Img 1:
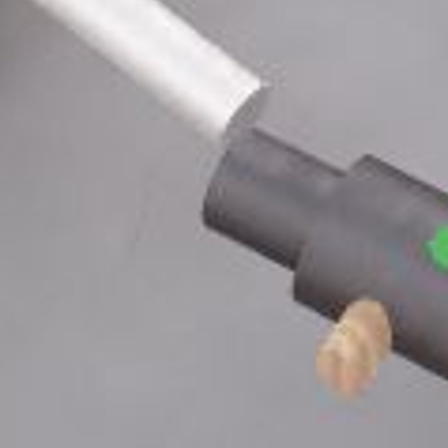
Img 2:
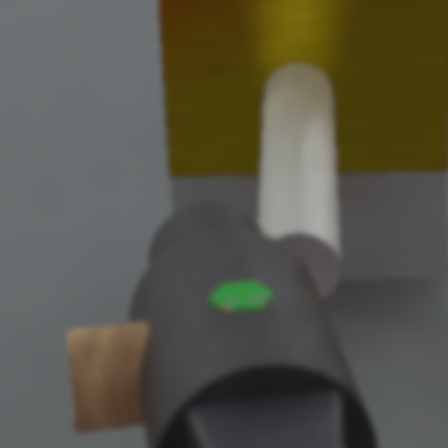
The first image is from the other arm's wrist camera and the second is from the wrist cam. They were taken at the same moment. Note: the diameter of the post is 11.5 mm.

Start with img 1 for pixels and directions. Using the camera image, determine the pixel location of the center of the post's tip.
[245, 117]
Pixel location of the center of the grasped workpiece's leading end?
[230, 177]
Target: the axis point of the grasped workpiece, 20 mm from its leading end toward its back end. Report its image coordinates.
[351, 238]
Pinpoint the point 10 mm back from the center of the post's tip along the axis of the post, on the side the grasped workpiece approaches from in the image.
[296, 156]
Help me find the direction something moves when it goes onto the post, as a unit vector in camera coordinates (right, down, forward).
[-0.76, -0.60, 0.23]
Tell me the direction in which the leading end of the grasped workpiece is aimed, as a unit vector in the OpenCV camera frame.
[-0.87, -0.44, 0.23]
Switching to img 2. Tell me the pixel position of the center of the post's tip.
[298, 269]
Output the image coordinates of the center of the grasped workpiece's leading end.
[208, 256]
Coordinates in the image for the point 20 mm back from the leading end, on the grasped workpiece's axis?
[227, 326]
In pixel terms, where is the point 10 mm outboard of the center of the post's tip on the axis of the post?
[298, 308]
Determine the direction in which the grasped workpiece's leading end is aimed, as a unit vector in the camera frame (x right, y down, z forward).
[-0.15, -0.28, 0.95]
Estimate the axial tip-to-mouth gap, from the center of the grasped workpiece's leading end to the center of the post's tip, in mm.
7.1
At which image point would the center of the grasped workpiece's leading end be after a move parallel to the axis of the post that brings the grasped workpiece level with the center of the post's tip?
[210, 230]
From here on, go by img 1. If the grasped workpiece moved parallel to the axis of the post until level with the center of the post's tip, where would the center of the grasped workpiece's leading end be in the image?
[193, 148]
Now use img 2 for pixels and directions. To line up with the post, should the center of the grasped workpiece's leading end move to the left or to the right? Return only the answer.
Right
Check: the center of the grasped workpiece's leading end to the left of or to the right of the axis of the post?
Left
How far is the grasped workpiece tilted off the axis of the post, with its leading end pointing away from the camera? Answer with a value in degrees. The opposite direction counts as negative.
5.4
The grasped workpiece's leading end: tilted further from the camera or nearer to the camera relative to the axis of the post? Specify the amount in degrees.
5.4° further
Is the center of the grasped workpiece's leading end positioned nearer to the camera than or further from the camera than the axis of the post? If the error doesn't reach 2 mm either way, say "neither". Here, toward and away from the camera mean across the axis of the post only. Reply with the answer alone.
Nearer
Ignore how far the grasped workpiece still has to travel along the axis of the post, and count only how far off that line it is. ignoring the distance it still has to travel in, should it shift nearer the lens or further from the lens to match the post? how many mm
further from the lens, 5.4 mm
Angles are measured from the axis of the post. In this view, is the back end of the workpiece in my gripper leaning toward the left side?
No
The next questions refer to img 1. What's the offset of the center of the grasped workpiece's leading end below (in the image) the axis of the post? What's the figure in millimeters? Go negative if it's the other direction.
8.3
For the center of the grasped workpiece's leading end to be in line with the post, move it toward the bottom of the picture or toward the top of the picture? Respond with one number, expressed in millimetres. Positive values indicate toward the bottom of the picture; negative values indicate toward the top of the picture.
-8.3
